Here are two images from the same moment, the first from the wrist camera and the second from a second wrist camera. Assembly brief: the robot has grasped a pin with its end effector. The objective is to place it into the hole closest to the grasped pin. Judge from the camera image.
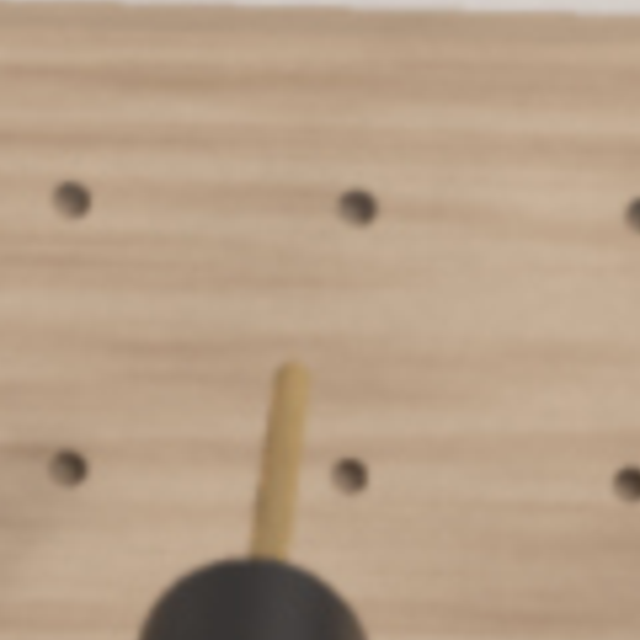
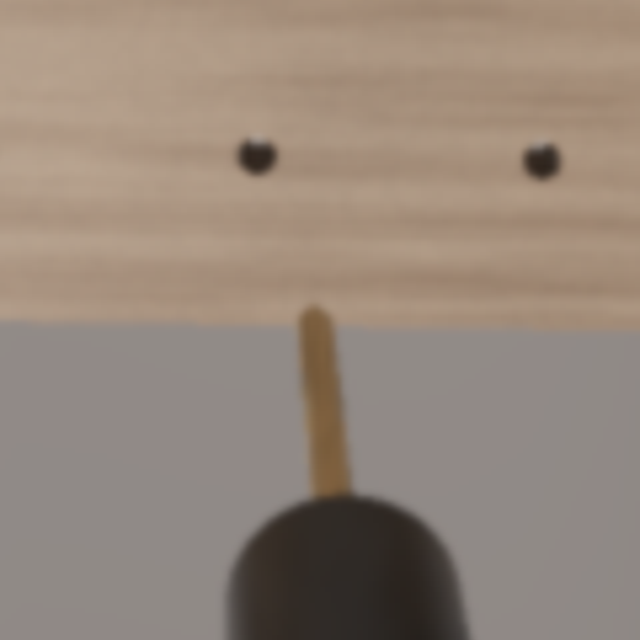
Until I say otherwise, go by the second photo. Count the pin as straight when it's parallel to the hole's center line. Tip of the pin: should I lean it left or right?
Right.
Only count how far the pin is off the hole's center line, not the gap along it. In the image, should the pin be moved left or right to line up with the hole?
Left
